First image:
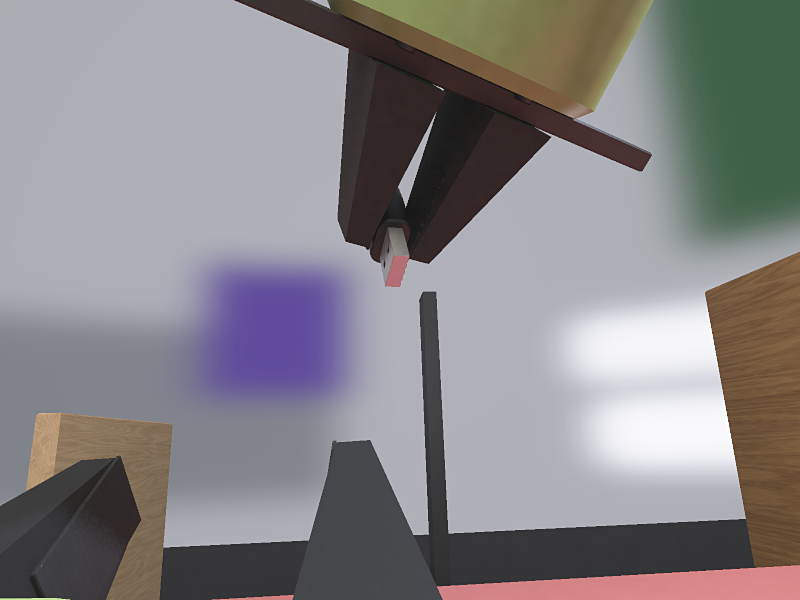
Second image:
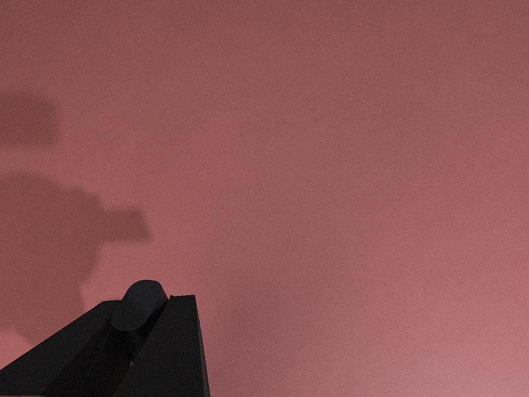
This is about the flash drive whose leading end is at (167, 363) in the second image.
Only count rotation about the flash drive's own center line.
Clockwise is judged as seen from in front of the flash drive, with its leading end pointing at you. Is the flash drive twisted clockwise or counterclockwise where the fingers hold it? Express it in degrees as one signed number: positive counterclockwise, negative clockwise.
12.8

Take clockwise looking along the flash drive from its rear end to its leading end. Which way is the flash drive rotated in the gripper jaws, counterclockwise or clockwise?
clockwise

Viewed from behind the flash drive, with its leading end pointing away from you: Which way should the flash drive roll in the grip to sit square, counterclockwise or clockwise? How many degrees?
12.8° counterclockwise

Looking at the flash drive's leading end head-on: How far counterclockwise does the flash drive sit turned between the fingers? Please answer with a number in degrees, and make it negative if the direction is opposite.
12.8
